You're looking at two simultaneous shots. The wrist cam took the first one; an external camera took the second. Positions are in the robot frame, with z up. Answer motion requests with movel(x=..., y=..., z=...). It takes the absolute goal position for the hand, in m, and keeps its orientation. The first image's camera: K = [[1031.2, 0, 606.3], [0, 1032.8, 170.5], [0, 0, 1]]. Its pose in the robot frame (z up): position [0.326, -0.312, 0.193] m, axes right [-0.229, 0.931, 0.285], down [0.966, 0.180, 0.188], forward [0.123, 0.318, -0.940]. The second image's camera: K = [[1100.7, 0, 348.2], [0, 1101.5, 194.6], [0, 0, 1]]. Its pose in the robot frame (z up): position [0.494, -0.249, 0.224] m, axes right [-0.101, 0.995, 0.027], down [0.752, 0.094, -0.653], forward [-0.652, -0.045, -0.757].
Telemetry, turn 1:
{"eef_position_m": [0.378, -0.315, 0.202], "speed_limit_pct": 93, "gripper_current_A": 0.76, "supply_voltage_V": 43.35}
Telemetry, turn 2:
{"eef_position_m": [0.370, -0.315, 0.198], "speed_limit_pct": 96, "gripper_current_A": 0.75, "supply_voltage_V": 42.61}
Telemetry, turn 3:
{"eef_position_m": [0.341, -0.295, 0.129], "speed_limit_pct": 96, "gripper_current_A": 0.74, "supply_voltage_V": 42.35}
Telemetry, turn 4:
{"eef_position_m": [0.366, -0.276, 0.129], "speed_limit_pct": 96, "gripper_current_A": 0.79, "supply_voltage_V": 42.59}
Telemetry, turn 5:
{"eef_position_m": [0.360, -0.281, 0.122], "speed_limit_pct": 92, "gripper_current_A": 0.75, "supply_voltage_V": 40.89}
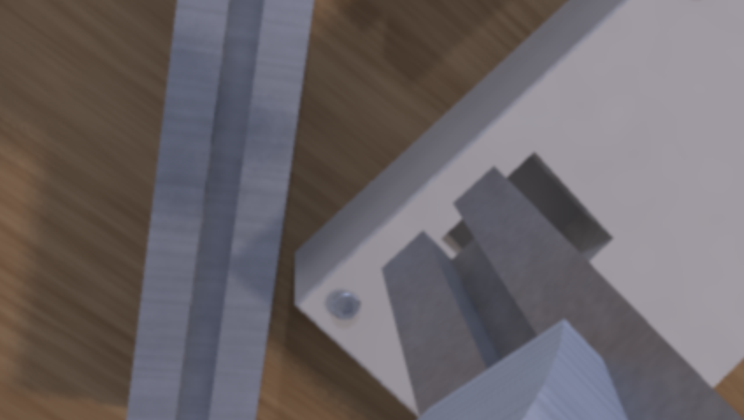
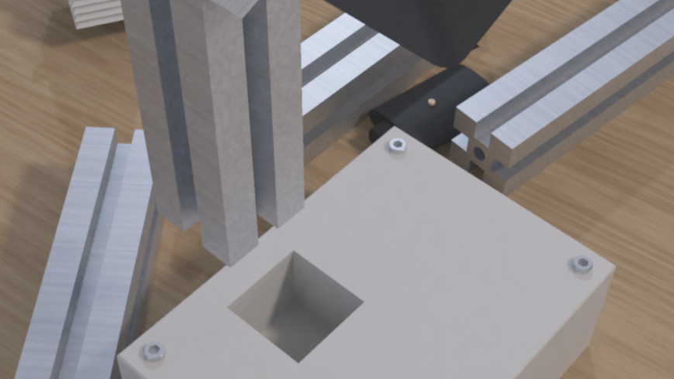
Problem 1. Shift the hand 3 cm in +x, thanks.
movel(x=0.390, y=-0.281, z=0.122)
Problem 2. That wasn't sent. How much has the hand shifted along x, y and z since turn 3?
[0.019, 0.014, -0.007]
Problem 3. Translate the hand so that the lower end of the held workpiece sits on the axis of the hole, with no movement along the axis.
movel(x=0.361, y=-0.269, z=0.122)
